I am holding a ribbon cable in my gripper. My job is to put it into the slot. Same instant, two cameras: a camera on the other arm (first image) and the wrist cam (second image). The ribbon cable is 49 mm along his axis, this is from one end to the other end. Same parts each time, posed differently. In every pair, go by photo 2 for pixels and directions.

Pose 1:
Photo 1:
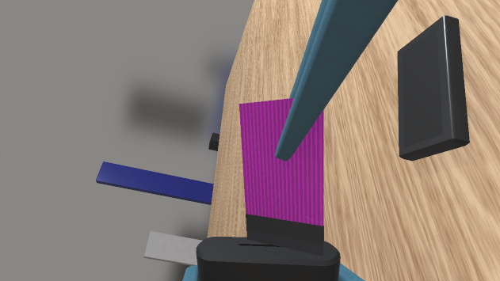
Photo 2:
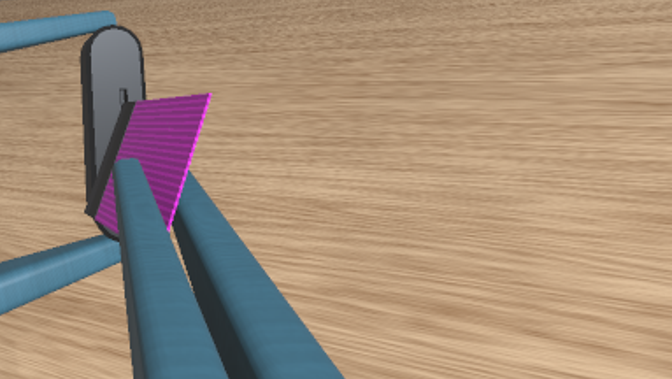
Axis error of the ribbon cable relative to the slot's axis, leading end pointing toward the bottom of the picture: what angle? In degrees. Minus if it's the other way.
+2
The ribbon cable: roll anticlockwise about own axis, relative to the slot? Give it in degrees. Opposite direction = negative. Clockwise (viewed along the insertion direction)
-25
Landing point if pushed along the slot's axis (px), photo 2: [103, 155]

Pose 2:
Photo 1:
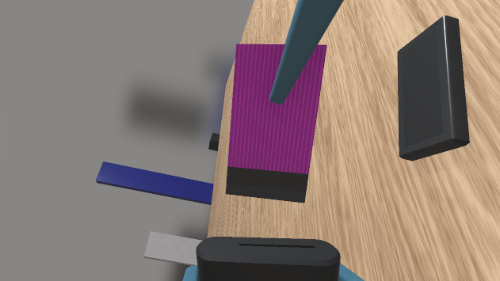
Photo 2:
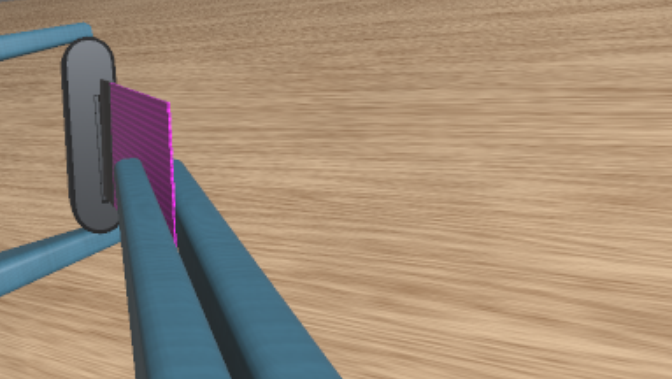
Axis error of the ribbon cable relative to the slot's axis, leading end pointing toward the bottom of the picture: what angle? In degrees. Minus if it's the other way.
-6
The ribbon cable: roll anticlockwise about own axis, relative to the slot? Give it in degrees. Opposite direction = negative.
-2
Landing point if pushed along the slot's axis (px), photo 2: [95, 131]

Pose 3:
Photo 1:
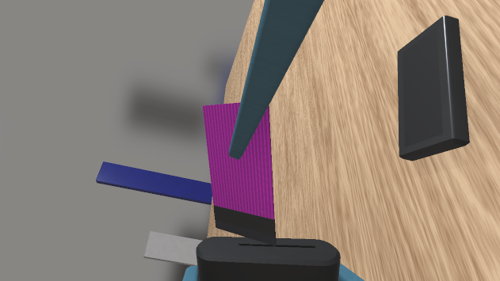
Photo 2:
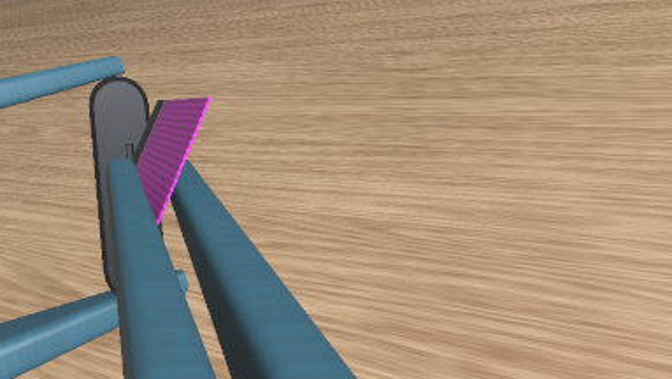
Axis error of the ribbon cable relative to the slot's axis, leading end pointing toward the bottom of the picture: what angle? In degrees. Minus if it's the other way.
+2
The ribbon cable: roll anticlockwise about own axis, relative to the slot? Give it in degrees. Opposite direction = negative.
-31
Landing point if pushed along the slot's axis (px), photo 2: [135, 151]

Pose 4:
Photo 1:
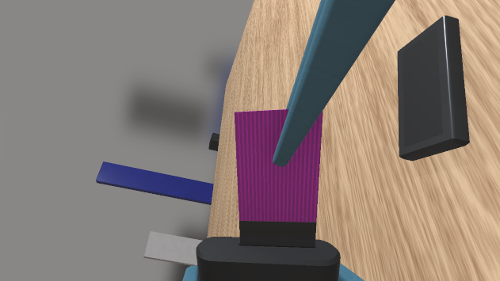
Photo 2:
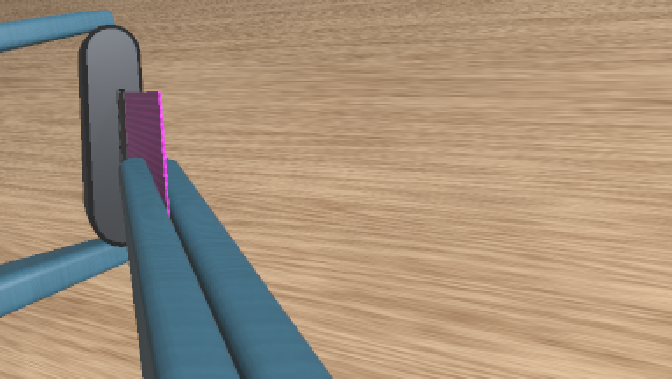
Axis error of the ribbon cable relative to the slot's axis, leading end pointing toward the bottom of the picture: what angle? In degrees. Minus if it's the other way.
0
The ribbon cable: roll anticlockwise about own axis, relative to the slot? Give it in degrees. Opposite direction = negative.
0
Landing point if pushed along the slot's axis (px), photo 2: [122, 150]

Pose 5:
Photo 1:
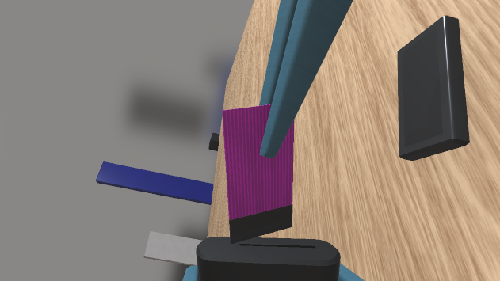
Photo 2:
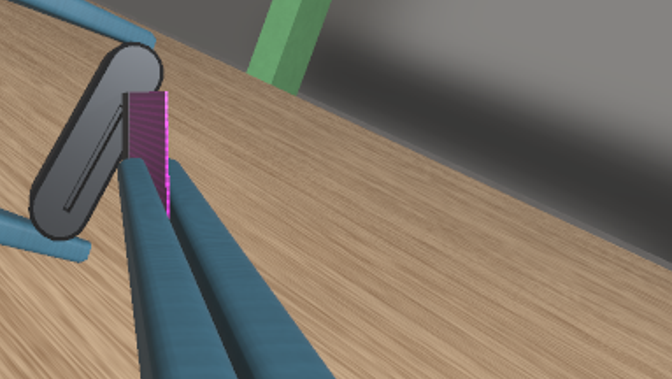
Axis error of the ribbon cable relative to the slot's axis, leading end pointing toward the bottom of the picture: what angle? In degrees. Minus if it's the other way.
0
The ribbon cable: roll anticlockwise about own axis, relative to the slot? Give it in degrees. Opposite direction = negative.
+29
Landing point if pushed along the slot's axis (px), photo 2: [122, 149]
